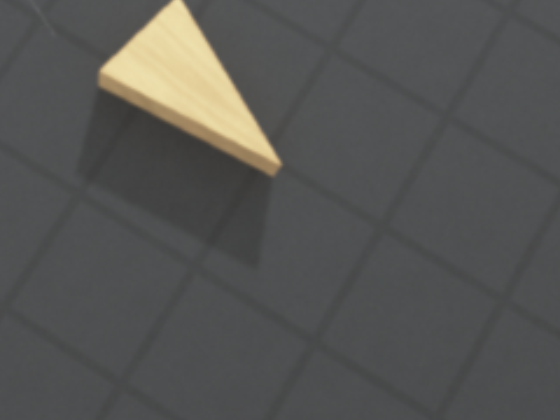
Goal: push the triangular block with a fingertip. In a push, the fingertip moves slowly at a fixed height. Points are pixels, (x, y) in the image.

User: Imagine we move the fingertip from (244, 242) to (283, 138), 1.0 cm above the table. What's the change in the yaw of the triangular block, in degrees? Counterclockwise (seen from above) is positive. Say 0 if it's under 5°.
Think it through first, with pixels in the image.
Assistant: In the image, it goes mostly up.
The center of mass is at (183, 83).
The push's line passes right of the center of mass.
Pushing up, right of the center of mass, turns it counterclockwise.
Answer: 28
